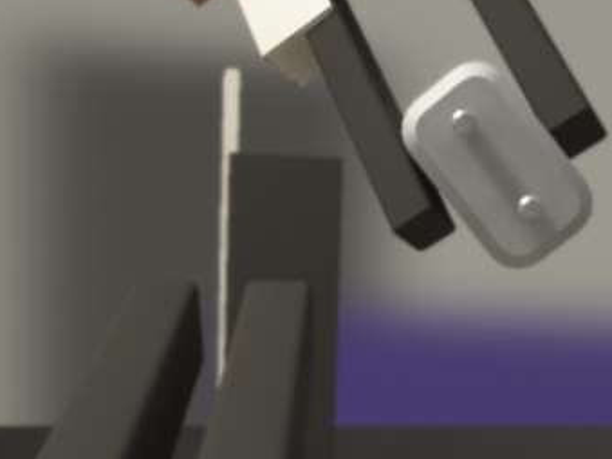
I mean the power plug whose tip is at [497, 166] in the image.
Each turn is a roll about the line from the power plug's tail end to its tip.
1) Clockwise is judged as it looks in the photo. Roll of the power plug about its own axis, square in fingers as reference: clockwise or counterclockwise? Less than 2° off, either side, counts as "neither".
counterclockwise
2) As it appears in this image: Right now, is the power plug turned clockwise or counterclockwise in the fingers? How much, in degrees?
6° counterclockwise
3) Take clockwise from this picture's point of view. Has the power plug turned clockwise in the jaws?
no
